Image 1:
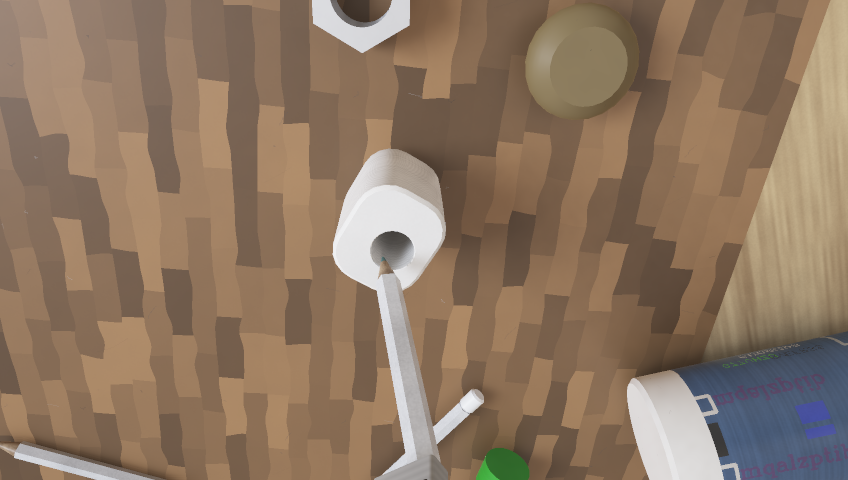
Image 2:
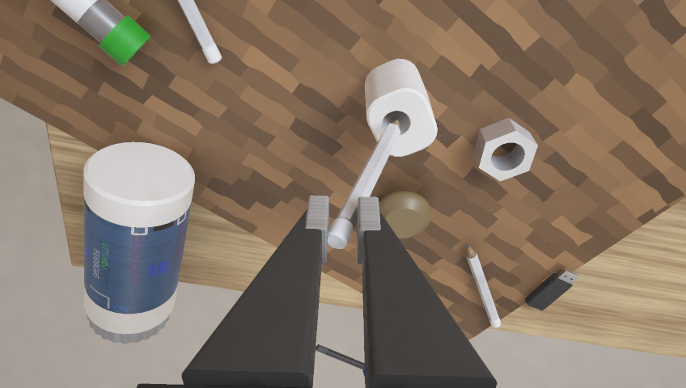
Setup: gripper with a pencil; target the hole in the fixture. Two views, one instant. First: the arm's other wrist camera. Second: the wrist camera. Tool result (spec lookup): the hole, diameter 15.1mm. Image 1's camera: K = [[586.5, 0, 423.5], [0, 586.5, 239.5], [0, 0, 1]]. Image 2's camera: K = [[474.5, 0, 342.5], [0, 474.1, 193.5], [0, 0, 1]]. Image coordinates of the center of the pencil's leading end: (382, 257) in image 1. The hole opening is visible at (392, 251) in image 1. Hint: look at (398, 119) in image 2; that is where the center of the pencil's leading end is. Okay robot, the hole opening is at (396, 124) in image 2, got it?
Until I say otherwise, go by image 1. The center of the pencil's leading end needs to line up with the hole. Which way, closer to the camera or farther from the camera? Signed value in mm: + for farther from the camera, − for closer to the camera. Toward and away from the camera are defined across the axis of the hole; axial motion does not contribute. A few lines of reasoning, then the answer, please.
Image 1: leading end at (382, 257), hole at (392, 251)
Image 2: leading end at (398, 119), hole at (396, 124)
Let g be the gap along the axis, d the offset away from image 1's camera, and s the offset to the right in image 1
s ≈ -3.2 mm
In image 1 it looks 2.3 mm out along the axis: 0.45 g + 0.89 d + 0.02 s = 2.3
In image 2 it looks -2.0 mm out along the axis: 0.48 g - 0.66 d + 0.58 s = -2.0
Solving: g = 2.0 mm, d = 1.7 mm
=> -1.7

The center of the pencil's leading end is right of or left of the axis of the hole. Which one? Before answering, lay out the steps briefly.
Leading end at (382, 257), hole at (392, 251)
Gap along the axis ≈ 2.0 mm
Pushed straight in, it lands at (383, 254)
Its miss has a component of 9.3 px left
Scale that way ≈ 2.88 px/mm
Offset = 9.3 / 2.88 = 3.2 mm
=> Left

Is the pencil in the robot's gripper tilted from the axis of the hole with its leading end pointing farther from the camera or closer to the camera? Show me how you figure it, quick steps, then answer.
Leading end at (382, 257)
50 mm back along its center line: (406, 375)
If it were straight, that would be at (376, 343)
The difference has a component of 35.6 px farther from the camera
At about 2.96 px/mm, that's 35.6 / 2.96 = 12.0 mm
Its rear end leans asin(12.0 / 50) = 14° that way, so its leading end points closer to the camera
=> Closer

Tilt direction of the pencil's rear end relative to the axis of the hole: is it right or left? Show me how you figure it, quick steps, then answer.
Leading end at (382, 257)
50 mm back along its center line: (406, 375)
If it were straight, that would be at (376, 343)
The difference has a component of 32.7 px right
At about 3.64 px/mm, that's 32.7 / 3.64 = 9.0 mm
Its rear end leans asin(9.0 / 50) = 10° that way, so its leading end points left
=> Right
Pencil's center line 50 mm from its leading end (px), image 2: (372, 169)
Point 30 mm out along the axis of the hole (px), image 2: (400, 153)
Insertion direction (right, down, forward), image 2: [0.02, -0.59, 0.80]
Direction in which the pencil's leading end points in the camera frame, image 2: [0.32, -0.56, 0.76]
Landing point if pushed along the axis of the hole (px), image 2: (397, 118)
